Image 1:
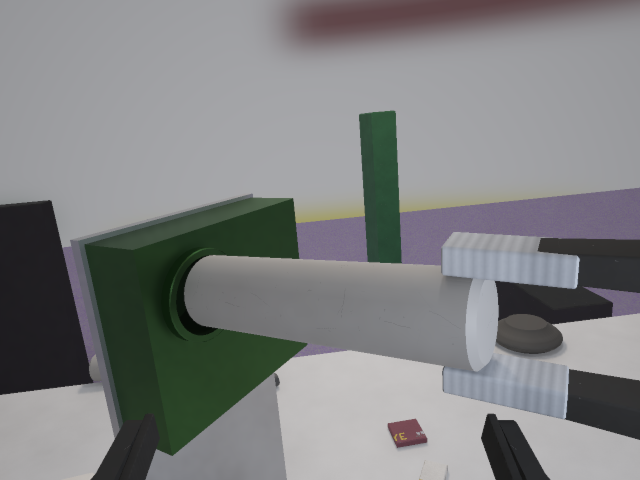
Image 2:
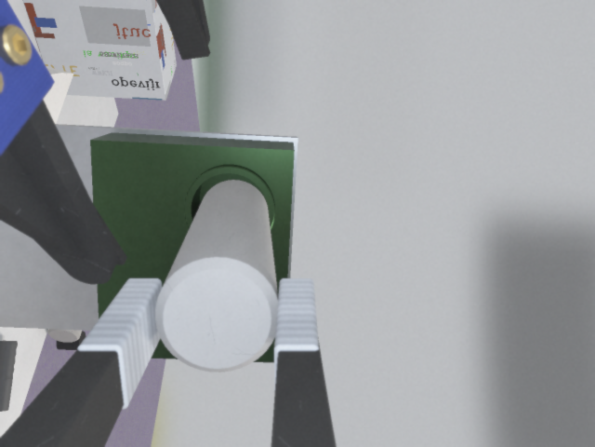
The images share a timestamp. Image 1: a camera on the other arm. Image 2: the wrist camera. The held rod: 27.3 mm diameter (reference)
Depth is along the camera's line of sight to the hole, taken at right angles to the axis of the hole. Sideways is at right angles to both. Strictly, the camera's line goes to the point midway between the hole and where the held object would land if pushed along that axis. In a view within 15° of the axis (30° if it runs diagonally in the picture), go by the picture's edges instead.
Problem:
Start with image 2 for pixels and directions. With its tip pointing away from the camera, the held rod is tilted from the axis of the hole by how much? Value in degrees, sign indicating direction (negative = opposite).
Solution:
2
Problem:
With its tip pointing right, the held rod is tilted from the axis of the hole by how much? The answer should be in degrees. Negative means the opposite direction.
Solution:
-2
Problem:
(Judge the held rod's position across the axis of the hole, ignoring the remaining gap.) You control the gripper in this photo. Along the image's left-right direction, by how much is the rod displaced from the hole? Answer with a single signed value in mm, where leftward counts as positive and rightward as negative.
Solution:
-2.0 mm
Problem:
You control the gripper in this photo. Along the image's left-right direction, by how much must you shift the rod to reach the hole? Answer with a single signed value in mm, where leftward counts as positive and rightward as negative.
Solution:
+2.0 mm
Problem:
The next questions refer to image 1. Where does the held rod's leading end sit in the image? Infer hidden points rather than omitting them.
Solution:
[208, 290]
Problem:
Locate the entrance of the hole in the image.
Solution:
[207, 295]
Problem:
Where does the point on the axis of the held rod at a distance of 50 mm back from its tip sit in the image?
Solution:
[315, 301]
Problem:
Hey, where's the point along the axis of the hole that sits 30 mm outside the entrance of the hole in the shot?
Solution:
[268, 305]
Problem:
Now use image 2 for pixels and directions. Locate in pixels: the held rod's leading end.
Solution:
[234, 212]
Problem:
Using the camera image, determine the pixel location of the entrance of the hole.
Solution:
[229, 211]
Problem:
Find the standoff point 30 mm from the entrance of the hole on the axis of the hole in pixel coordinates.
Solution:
[221, 232]
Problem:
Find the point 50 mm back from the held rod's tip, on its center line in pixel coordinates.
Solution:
[228, 247]
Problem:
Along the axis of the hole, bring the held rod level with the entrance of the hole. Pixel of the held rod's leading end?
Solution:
[234, 211]
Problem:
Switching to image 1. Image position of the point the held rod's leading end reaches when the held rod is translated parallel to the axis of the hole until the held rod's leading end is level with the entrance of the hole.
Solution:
[207, 289]
